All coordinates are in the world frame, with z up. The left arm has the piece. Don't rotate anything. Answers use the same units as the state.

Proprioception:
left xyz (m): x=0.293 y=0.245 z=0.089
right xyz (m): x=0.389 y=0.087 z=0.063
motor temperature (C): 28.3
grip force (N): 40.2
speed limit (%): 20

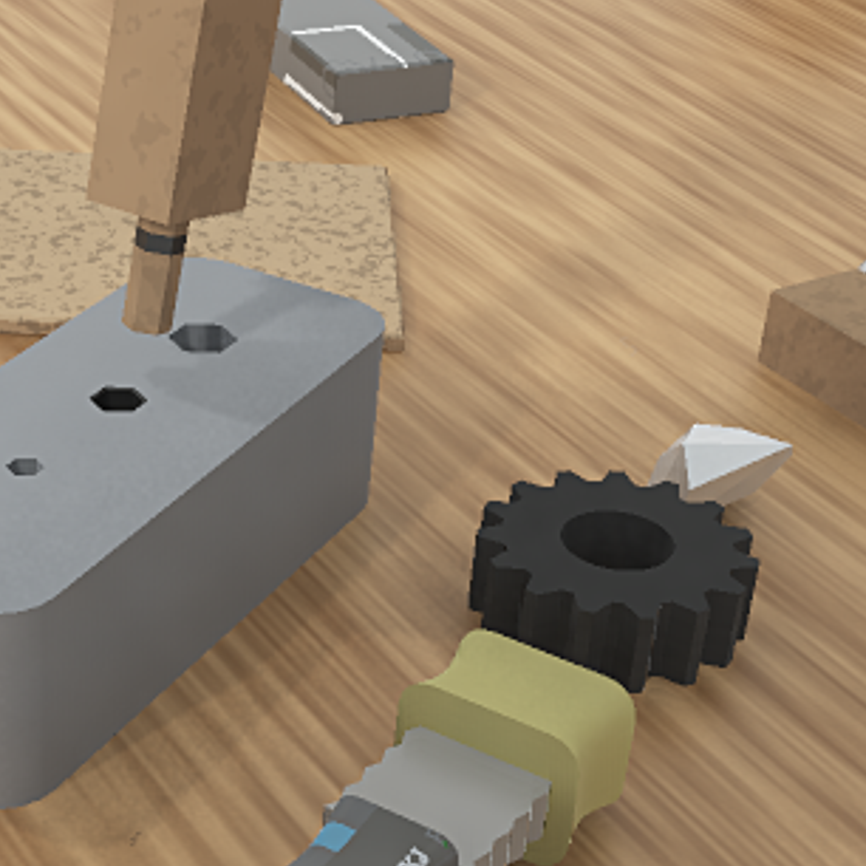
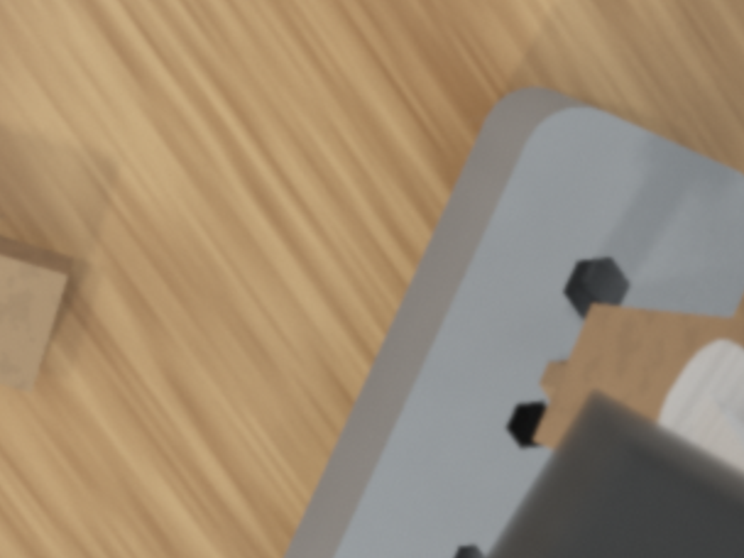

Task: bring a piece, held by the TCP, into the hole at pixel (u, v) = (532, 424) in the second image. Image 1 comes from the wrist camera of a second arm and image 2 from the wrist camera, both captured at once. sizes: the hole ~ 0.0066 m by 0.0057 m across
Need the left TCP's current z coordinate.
0.089
